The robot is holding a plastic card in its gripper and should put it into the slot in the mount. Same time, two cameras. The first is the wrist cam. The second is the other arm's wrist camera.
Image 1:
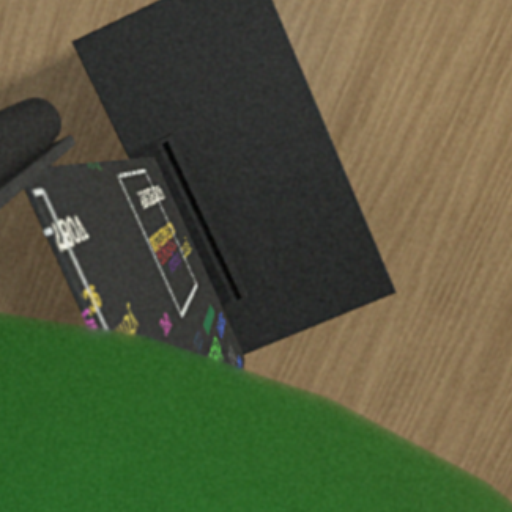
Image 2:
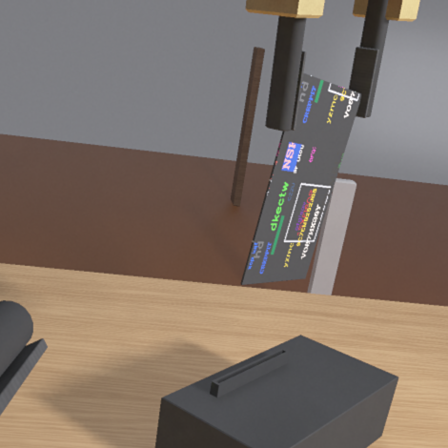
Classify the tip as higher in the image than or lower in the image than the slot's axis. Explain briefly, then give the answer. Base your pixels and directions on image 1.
Tip at (198, 258), slot at (203, 222)
Gap along the axis ≈ 43.6 mm
Pushed straight in, it lands at (207, 215)
Its miss has a component of 7.8 px up in the image
Scale that way ≈ 3.12 px/mm
Offset = 7.8 / 3.12 = 2.5 mm
=> higher

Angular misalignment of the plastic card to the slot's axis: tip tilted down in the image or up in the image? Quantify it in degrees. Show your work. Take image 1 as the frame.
Tip at (198, 258)
50 mm back along its center line: (168, 310)
If it were straight, that would be at (179, 350)
The difference has a component of 39.0 px up in the image
At about 5.58 px/mm, that's 39.0 / 5.58 = 7.0 mm
Its tail end leans asin(7.0 / 50) = 8° that way, so its tip points down in the image
=> down, 8 degrees

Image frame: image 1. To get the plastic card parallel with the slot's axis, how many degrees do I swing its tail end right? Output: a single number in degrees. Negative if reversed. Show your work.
Tip at (198, 258)
50 mm back along its center line: (168, 310)
If it were straight, that would be at (179, 350)
The difference has a component of 11.0 px left
At about 5.98 px/mm, that's 11.0 / 5.98 = 1.8 mm
Its tail end leans asin(1.8 / 50) = 2° that way, so its tip points right
=> +2
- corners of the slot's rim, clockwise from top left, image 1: (161, 144), (168, 141), (242, 297), (236, 300)
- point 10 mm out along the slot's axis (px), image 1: (201, 231)
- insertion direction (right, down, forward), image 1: [0.02, -0.21, 0.98]
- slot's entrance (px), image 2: (252, 365)
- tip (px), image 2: (274, 281)
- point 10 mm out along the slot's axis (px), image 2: (256, 347)
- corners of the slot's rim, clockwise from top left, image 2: (215, 381), (282, 350), (285, 351), (219, 383)
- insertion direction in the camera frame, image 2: [-0.12, 0.90, 0.43]
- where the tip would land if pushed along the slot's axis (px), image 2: (258, 366)
